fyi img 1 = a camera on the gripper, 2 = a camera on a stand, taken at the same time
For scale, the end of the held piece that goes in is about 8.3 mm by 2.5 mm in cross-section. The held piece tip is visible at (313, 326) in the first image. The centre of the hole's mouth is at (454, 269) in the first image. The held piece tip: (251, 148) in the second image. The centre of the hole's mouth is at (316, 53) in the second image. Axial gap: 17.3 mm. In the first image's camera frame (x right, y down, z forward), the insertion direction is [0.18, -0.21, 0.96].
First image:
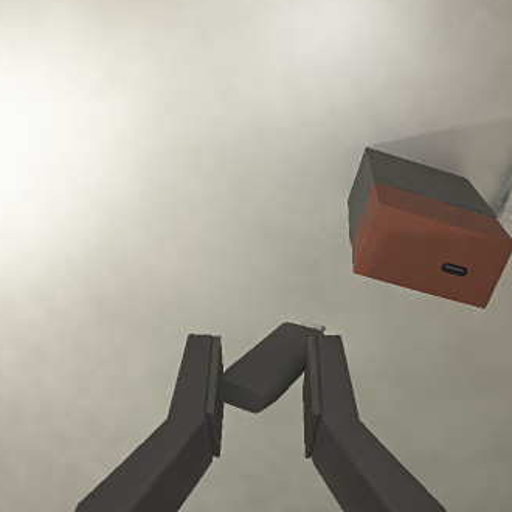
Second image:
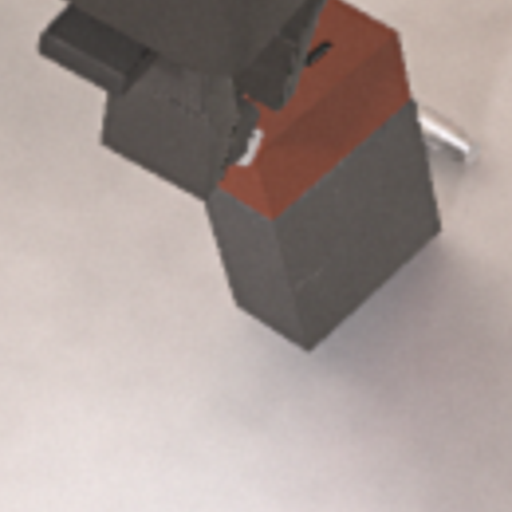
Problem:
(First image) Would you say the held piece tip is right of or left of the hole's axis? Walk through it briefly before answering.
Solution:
Leading end at (313, 326), hole at (454, 269)
Gap along the axis ≈ 17.3 mm
Pushed straight in, it lands at (316, 297)
Its miss has a component of 141.7 px left
Scale that way ≈ 3.23 px/mm
Offset = 141.7 / 3.23 = 43.9 mm
So: left
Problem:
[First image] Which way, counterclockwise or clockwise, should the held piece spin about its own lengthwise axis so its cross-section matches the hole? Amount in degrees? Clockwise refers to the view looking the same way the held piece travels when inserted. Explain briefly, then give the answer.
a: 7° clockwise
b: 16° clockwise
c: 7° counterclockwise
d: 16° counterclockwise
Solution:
Across its leading end, its midline runs from (300, 323) to (326, 329)
Matched to the hole, that would run from (301, 320) to (325, 333)
So it's rolled about 16° counterclockwise
So: b
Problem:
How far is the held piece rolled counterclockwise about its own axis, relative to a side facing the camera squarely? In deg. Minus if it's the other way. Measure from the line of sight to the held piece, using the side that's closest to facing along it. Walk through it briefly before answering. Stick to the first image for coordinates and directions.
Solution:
Across its leading end, its midline runs from (300, 323) to (326, 329)
Square to the camera, that would run from (303, 316) to (323, 336)
So it's rolled about 36° counterclockwise
So: +36
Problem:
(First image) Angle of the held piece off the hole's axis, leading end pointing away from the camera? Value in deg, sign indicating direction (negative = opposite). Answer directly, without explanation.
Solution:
+11
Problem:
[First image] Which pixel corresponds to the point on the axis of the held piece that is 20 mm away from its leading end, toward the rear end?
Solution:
(281, 357)
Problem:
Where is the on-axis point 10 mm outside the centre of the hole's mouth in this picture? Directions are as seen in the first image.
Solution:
(461, 284)
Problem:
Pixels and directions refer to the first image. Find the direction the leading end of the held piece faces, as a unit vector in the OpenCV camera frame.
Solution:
[0.52, -0.10, 0.85]
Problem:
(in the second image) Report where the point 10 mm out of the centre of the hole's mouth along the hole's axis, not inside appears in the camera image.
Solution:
(309, 22)
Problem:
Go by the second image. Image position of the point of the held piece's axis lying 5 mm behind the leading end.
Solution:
(241, 139)
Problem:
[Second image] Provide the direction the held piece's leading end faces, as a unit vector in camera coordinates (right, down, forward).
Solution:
[0.25, 0.38, 0.89]
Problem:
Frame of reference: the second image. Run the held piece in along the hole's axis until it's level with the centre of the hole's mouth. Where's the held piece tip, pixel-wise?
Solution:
(266, 202)
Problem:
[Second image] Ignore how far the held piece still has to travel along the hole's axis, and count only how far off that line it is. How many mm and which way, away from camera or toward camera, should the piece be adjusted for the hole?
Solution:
39.9 mm away from the camera.
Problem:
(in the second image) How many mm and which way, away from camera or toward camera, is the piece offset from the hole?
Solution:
39.9 mm toward the camera.
